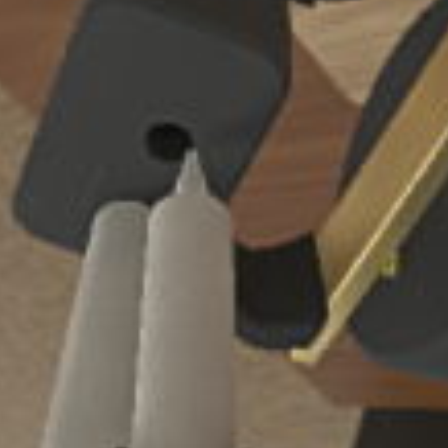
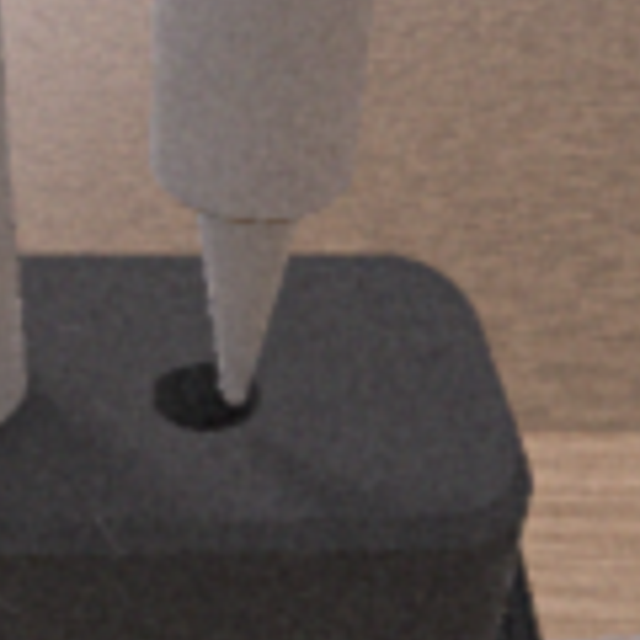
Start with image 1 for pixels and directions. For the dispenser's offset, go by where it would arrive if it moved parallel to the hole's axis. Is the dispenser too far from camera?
No
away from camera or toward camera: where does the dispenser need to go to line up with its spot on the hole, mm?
away from camera, 1 mm
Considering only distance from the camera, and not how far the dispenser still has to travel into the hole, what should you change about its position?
Move it farther from the camera
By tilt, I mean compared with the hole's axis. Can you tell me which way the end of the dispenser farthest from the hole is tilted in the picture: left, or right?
Right
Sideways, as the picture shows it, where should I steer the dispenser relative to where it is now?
Further left
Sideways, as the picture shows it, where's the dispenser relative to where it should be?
Too far right
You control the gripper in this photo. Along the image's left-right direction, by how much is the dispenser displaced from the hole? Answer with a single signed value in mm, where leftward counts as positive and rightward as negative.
-4 mm
